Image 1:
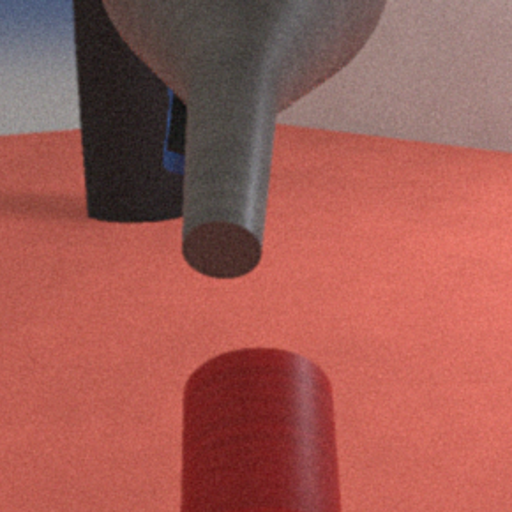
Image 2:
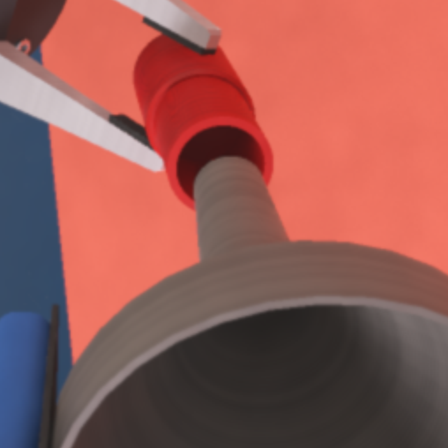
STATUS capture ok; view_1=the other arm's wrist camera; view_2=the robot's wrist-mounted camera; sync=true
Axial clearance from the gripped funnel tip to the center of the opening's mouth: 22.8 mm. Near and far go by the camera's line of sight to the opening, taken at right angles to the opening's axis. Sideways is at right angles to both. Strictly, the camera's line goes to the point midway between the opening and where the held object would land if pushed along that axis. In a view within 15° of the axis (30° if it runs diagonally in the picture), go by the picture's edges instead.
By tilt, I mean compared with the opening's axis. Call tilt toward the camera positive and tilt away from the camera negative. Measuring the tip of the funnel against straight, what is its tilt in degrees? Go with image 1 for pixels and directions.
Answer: -3°
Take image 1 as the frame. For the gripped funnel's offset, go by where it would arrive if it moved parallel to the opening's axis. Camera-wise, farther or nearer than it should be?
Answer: Nearer
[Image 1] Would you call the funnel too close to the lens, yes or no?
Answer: Yes
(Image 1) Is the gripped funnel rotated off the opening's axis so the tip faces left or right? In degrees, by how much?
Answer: left, 3°
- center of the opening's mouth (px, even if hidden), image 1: (257, 397)
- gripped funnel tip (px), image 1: (221, 251)
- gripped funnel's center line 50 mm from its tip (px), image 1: (238, 24)
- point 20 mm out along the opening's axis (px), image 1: (255, 287)
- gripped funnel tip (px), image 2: (229, 188)
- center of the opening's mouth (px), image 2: (220, 167)
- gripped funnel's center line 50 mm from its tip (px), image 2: (274, 375)
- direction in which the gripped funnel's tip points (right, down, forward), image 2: [0.01, -0.40, 0.92]
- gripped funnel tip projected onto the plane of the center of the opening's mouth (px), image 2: (207, 138)
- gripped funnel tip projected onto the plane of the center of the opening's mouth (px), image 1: (221, 377)
